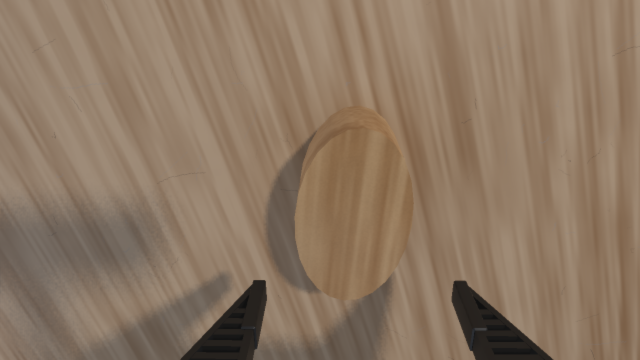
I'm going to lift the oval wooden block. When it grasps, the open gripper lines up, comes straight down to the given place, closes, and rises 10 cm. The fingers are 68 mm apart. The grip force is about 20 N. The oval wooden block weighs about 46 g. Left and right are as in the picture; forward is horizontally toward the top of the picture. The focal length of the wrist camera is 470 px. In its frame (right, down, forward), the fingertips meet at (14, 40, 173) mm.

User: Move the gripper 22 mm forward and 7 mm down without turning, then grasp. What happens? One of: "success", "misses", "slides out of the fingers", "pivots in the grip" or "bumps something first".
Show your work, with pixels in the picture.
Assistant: Open fingertips: (265, 227) and (453, 228)
Their height above the table: 37 mm
Way in: clear.
Between the pads: nothing. They close 6 mm short of it.
Answer: misses
